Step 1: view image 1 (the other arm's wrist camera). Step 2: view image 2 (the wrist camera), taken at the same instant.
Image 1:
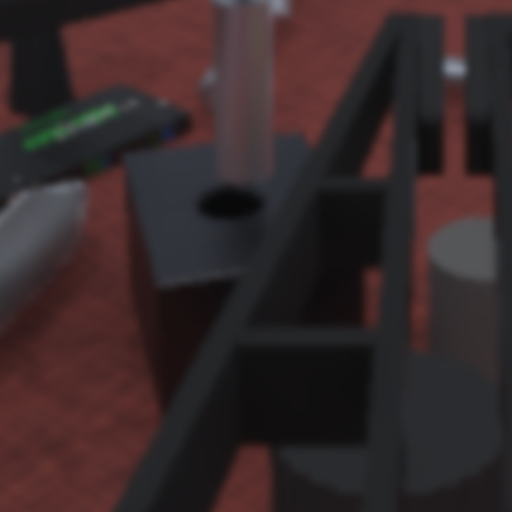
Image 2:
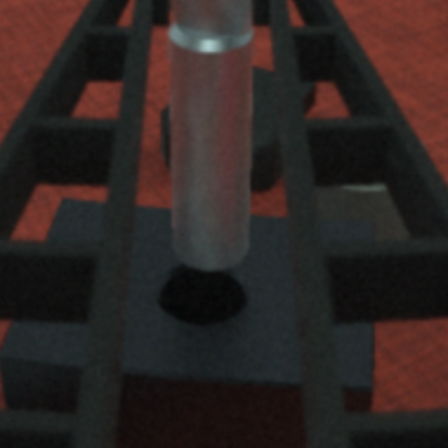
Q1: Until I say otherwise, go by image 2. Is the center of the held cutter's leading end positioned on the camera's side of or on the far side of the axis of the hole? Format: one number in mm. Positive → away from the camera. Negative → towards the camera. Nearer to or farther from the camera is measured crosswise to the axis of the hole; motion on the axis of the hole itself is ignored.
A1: 2.7
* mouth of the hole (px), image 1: (230, 202)
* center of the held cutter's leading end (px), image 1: (244, 175)
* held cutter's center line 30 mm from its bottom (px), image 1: (242, 28)
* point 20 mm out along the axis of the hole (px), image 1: (226, 106)
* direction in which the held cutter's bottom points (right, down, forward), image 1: [-0.02, 0.95, 0.30]
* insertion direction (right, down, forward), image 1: [-0.01, 0.95, 0.30]
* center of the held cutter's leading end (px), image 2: (210, 251)
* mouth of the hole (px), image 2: (202, 292)
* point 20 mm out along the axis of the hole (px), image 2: (202, 185)
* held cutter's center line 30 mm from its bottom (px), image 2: (211, 76)
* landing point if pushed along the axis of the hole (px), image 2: (210, 280)
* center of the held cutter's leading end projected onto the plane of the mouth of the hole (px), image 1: (245, 202)
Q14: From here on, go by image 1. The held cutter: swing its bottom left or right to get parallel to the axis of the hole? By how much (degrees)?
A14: right, 1°
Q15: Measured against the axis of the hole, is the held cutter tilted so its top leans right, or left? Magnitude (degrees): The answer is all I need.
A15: right, 1°
